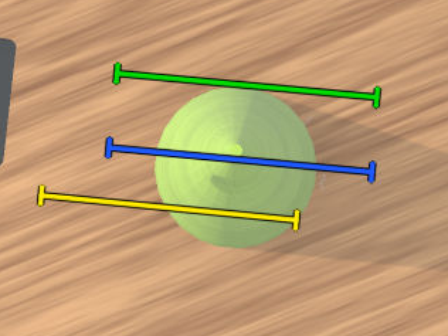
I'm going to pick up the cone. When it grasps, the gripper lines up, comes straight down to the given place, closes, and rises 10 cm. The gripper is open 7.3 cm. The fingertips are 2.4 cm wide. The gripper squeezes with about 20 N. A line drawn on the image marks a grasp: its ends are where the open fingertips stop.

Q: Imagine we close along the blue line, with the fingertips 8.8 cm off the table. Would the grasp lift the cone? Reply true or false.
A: true
